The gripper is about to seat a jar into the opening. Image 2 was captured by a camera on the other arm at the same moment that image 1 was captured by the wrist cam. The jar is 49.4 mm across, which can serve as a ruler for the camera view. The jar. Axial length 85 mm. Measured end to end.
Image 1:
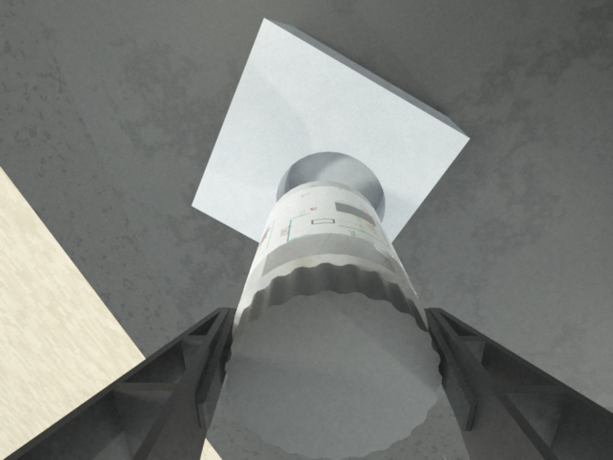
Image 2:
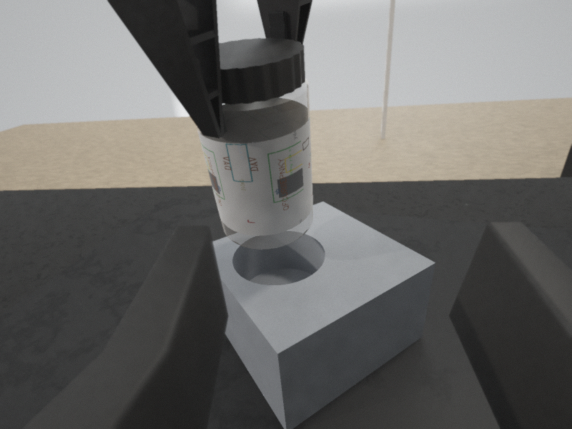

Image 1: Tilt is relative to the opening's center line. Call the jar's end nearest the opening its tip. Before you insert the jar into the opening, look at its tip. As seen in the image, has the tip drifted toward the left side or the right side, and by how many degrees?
The left side, 7.8 degrees
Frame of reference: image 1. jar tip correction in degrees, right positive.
7.8
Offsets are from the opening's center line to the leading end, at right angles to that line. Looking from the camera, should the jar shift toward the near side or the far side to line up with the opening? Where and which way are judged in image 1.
Near side
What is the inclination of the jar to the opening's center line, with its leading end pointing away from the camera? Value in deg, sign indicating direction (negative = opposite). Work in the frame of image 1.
6.9
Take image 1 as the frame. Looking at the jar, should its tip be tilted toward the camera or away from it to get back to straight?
toward
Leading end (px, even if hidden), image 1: [322, 235]
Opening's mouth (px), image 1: [329, 206]
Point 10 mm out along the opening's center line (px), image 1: [326, 214]
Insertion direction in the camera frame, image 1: [0.18, -0.43, 0.88]
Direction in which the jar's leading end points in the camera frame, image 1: [0.02, -0.36, 0.93]
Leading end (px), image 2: [268, 220]
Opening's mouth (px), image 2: [278, 254]
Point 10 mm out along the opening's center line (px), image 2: [277, 240]
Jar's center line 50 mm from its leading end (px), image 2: [256, 135]
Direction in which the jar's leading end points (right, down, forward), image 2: [0.08, 0.78, 0.62]
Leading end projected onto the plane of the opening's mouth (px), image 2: [271, 252]
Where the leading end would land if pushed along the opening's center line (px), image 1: [328, 215]
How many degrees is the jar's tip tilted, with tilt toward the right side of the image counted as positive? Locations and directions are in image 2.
1.5°
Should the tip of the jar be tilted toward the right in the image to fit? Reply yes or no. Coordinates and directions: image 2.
no
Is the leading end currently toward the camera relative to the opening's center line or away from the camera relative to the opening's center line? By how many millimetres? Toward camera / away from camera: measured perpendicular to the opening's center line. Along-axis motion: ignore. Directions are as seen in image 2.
Away, 2.9 mm
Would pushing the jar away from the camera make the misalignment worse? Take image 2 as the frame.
Yes
